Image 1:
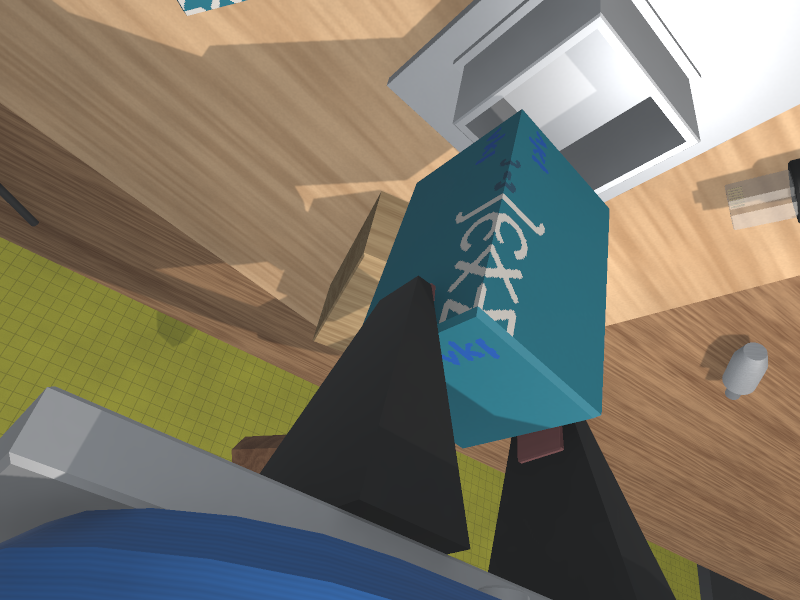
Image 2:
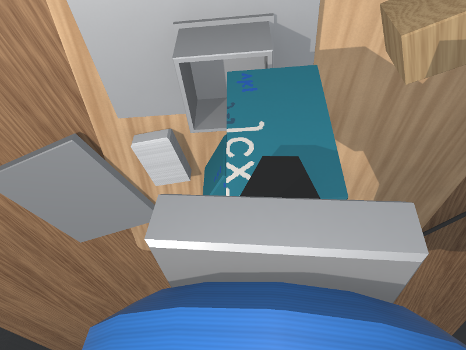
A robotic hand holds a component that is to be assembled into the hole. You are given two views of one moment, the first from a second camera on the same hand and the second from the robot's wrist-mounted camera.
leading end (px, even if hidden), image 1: x=510, y=192
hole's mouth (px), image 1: x=572, y=133
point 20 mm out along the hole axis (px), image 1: x=572, y=198
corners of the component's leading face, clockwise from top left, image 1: x=422, y=181, x=521, y=112, x=603, y=205, x=501, y=256
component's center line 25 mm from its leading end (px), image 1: x=494, y=270
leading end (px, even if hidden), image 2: x=271, y=100
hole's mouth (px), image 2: x=227, y=96
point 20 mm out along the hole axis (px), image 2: x=226, y=130
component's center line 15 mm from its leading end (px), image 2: x=274, y=129
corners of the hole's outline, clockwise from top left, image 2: x=178, y=63, x=267, y=55, x=268, y=125, x=193, y=130
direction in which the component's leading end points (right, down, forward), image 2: [0.00, -0.82, 0.58]
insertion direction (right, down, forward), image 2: [0.00, -0.75, 0.66]
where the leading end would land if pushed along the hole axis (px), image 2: x=270, y=91
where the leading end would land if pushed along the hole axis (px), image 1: x=512, y=175
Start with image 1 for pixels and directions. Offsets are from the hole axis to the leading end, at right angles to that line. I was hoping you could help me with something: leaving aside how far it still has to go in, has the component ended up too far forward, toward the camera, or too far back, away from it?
back
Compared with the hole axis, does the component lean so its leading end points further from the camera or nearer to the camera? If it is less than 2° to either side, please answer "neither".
further
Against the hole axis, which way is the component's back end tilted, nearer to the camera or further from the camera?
nearer
